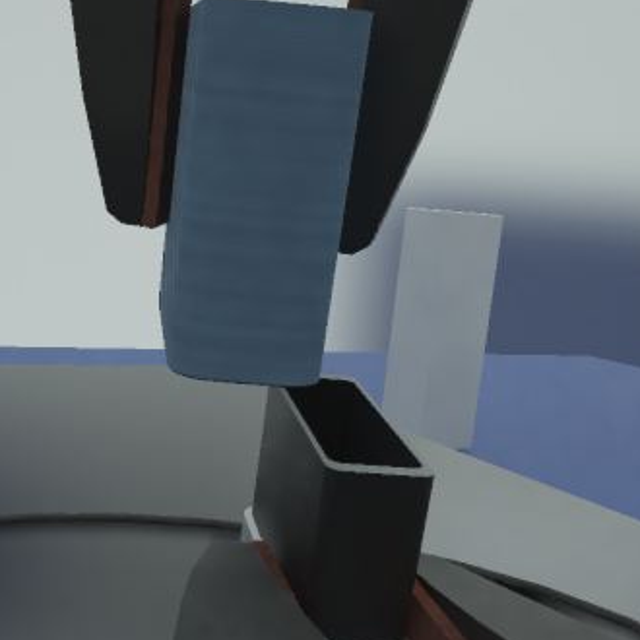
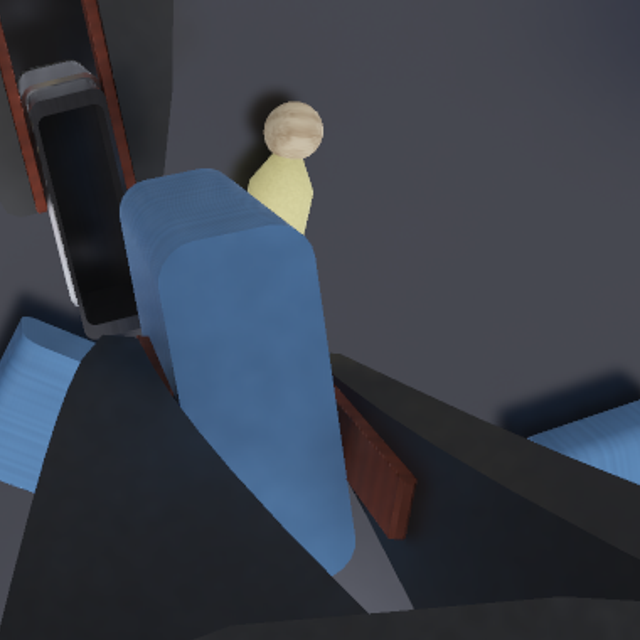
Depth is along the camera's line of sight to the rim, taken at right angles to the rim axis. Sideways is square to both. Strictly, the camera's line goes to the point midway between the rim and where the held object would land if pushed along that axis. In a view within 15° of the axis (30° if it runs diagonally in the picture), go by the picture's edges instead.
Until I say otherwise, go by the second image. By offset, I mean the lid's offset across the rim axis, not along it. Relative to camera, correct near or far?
Near
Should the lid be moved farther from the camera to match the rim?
No
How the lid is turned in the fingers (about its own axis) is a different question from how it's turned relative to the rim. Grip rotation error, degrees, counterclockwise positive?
+17°
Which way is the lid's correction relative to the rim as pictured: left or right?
Left
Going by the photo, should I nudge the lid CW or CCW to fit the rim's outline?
Nudge it 2° CCW.
